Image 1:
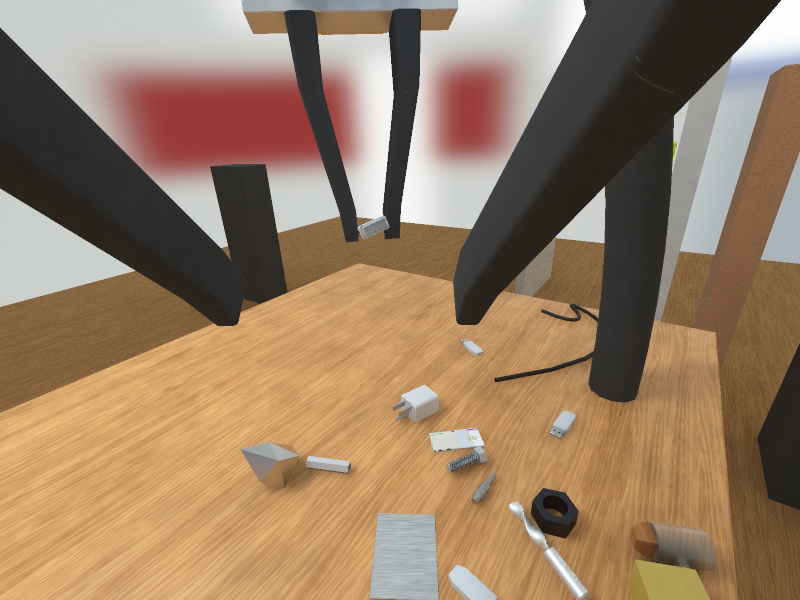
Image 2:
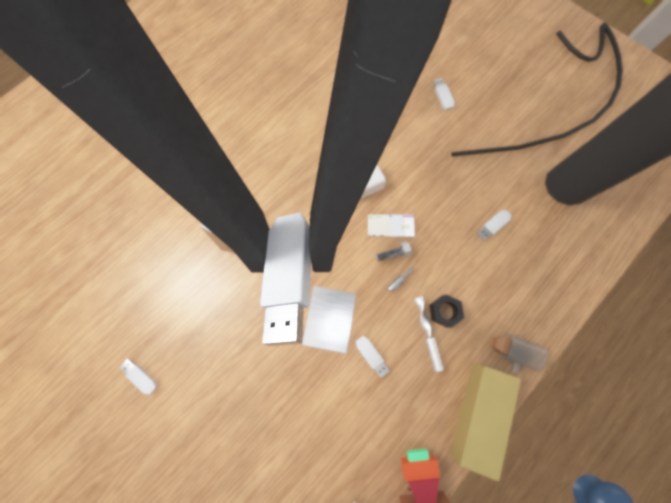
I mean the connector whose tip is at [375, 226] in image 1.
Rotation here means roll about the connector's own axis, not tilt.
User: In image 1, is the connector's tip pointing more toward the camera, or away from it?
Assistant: Toward
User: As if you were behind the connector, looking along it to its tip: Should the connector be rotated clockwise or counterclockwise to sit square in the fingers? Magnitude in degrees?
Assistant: 19.8° counterclockwise
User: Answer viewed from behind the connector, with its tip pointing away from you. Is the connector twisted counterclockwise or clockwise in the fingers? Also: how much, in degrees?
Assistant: 19.8° clockwise
